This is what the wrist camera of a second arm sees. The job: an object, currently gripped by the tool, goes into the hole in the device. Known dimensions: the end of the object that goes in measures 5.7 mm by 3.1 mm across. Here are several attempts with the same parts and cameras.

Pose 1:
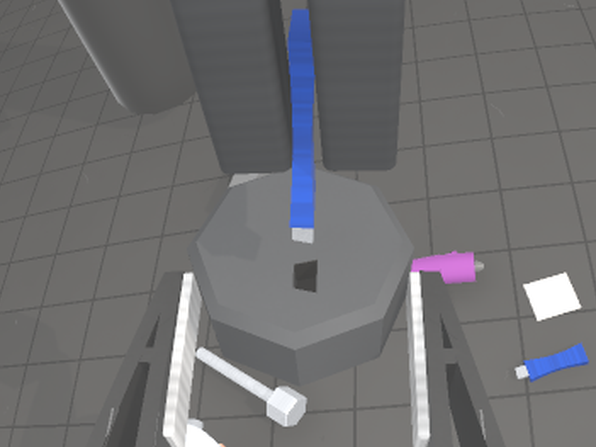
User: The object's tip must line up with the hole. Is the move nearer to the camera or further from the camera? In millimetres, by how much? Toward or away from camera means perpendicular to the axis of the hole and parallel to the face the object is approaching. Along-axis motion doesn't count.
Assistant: Further, 0.1 mm

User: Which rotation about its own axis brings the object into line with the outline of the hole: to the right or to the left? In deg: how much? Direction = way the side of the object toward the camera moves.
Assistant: 0 degrees

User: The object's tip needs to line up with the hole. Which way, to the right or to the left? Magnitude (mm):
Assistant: Left, 0.3 mm

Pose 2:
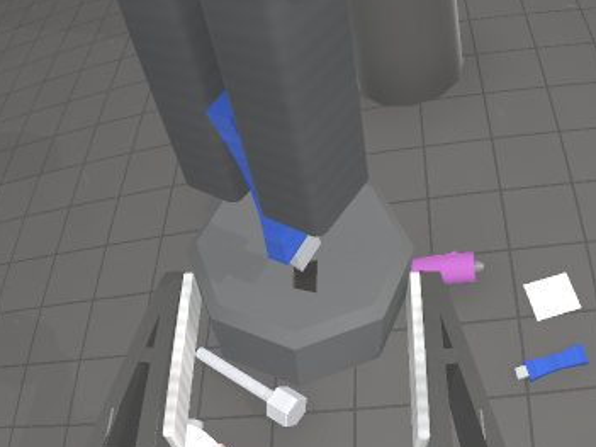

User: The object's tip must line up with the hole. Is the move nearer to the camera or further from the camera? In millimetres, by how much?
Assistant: Further, 3.3 mm

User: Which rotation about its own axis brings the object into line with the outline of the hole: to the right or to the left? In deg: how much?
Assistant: Right, 29 degrees

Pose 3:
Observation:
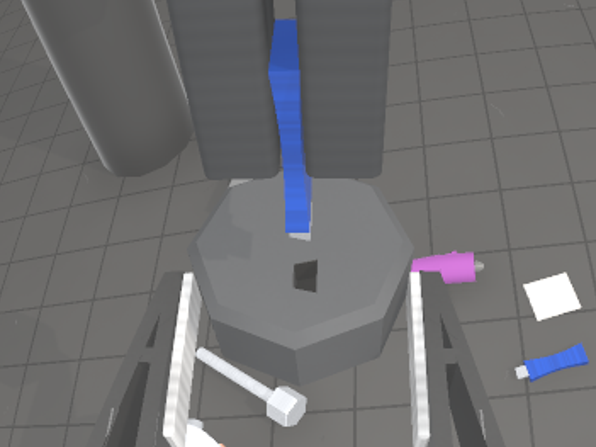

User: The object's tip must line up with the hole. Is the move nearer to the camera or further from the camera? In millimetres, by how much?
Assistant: 0.0 mm

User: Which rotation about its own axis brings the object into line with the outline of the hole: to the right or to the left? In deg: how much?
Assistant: 0 degrees

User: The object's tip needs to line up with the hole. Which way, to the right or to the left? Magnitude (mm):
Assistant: 0.0 mm

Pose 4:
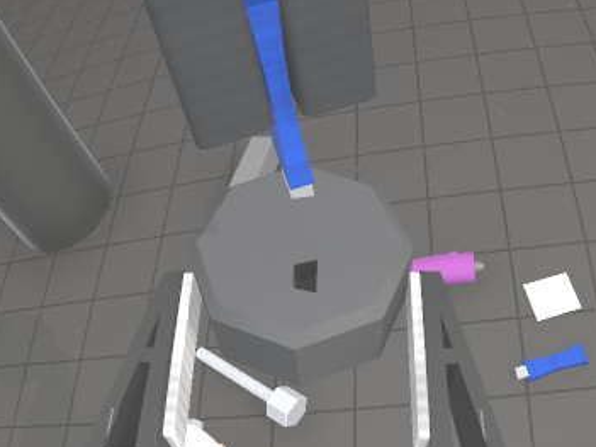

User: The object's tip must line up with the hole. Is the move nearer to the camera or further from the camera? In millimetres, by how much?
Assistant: Nearer, 1.3 mm

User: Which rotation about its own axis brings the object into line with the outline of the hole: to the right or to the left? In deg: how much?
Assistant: Left, 18 degrees

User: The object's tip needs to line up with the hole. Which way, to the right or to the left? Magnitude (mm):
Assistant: Left, 0.1 mm

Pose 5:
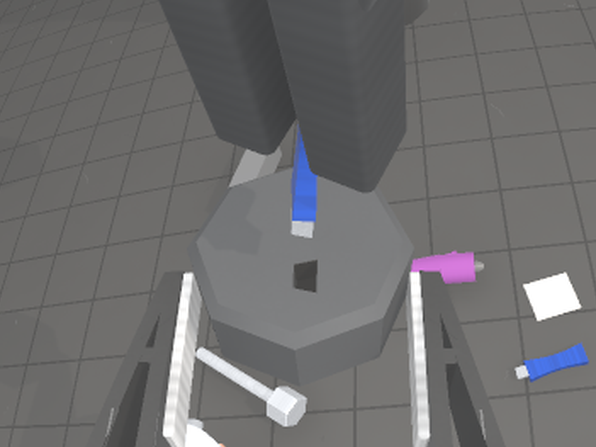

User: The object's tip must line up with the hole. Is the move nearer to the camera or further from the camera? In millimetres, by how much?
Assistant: Nearer, 1.2 mm

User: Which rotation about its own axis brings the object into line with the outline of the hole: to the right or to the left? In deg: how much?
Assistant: Left, 3 degrees

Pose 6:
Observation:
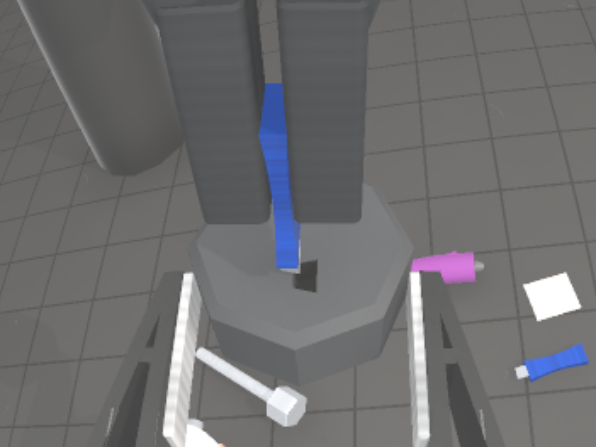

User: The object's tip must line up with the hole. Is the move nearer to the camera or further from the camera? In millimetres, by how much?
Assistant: Nearer, 2.4 mm

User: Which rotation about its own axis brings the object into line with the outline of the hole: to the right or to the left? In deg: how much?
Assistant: 0 degrees

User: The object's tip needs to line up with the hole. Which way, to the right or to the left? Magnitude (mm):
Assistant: Right, 2.1 mm

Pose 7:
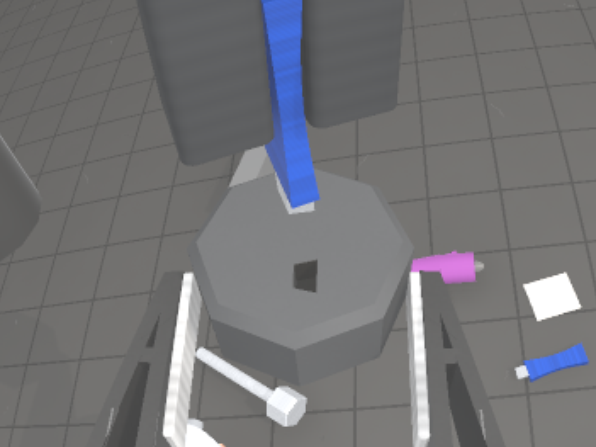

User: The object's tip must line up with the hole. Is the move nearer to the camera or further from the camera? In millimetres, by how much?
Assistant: Further, 8.3 mm

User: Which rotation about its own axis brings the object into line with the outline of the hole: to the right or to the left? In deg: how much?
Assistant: Left, 22 degrees

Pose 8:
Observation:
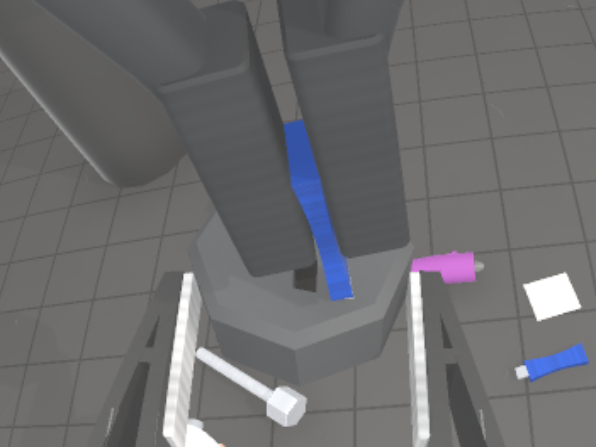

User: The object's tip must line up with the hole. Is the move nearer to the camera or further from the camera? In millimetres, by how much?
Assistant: Further, 3.7 mm

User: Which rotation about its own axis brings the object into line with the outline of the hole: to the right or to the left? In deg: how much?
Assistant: Left, 8 degrees

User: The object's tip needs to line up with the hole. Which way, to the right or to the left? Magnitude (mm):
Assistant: Left, 6.1 mm
